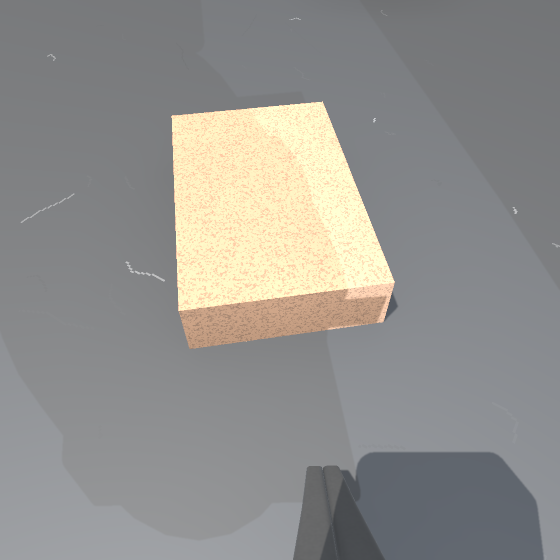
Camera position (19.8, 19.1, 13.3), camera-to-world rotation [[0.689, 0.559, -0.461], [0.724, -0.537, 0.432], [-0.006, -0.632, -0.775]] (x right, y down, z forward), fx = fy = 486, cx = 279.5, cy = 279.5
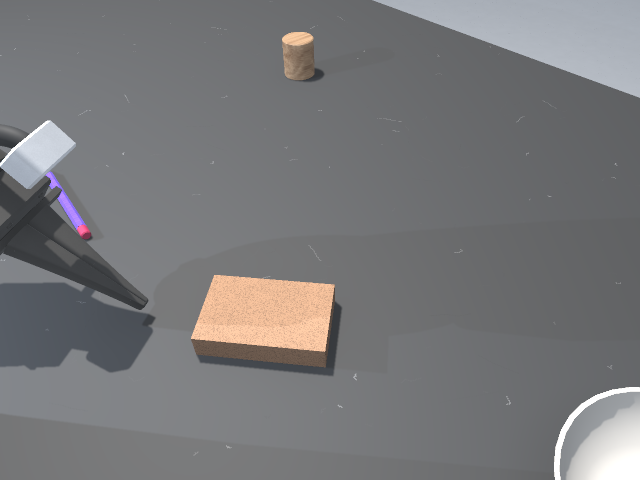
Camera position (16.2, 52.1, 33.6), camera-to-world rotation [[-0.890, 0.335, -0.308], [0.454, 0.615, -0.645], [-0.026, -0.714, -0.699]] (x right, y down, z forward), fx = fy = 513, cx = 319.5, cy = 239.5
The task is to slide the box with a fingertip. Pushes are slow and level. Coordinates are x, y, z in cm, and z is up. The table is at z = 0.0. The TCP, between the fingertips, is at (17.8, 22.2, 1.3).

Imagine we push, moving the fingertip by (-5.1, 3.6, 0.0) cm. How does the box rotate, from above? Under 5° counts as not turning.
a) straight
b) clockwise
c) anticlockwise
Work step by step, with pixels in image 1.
The push goes from (322, 482) to (282, 282).
In image 1, it goes mostly up.
The center of mass is at (265, 207). Projected to the push's height, it's at (265, 202).
The push's line passes through the center of mass.
Pushing up, through the center of mass, slides it with almost no turn.
Answer: a

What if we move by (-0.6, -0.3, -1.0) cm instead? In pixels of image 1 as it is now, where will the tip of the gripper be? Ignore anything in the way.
(295, 483)

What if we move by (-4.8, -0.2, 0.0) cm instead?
(193, 359)

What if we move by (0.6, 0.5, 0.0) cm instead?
(357, 486)

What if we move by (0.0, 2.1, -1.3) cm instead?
(372, 441)

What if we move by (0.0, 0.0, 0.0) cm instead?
(322, 482)

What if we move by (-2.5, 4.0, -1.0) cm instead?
(348, 341)
